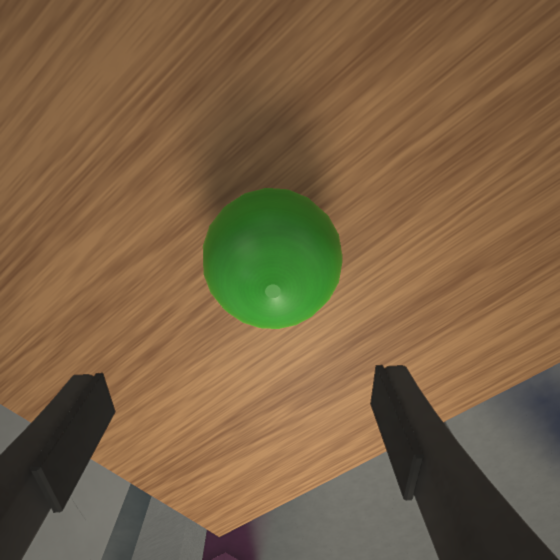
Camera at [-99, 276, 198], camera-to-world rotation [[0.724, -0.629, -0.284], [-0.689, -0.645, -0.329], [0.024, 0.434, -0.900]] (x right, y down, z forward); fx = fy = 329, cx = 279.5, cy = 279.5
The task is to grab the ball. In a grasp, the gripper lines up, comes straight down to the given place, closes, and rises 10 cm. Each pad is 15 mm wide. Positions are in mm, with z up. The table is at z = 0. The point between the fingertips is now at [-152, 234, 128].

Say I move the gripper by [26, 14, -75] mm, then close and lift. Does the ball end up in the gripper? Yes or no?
No

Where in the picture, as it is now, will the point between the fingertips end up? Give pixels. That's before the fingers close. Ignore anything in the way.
[271, 218]
